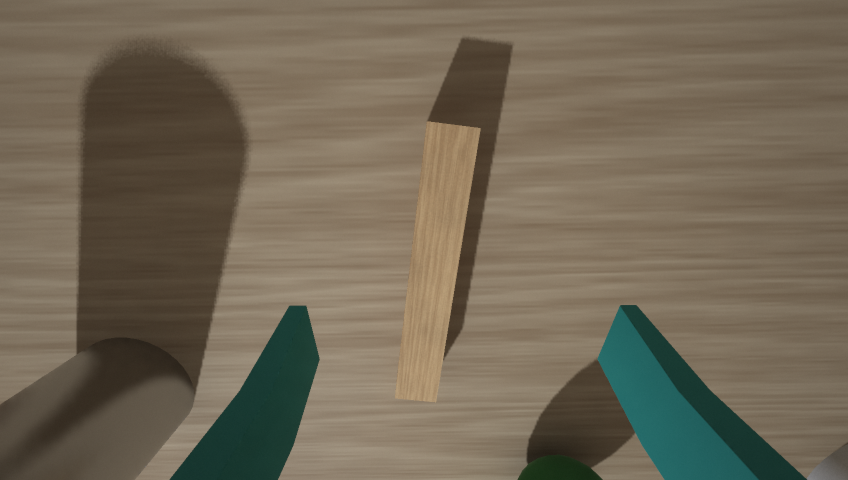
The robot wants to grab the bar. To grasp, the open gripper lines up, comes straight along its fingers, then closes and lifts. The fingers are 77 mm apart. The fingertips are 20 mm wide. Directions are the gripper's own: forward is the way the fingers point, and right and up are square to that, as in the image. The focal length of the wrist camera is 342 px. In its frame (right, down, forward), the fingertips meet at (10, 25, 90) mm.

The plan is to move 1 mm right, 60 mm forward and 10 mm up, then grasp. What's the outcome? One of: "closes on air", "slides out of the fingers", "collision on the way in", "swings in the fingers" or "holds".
closes on air

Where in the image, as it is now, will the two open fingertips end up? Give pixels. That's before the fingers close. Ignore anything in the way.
(351, 198) and (548, 198)

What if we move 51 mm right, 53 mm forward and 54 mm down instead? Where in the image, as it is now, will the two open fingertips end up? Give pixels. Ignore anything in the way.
(470, 326) and (631, 326)

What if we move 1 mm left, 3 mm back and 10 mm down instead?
(312, 369) and (599, 369)

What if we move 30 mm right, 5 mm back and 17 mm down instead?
(428, 390) and (706, 390)

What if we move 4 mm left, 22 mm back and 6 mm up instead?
(259, 399) and (647, 398)
